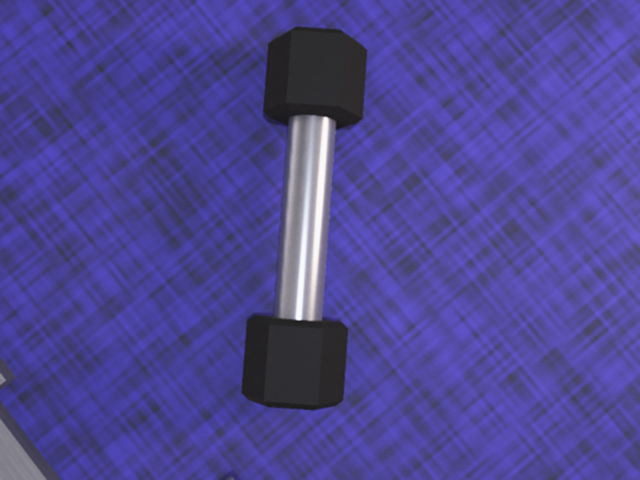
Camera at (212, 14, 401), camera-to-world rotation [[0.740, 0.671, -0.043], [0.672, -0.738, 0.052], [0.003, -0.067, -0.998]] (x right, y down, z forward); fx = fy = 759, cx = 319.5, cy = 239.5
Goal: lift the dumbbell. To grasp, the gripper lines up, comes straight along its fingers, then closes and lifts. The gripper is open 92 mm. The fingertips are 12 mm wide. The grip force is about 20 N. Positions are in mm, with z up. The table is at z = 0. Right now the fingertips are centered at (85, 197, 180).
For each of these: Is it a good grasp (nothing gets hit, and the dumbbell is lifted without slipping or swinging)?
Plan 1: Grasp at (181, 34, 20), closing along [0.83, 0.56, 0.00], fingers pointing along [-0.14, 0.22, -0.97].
Yes.
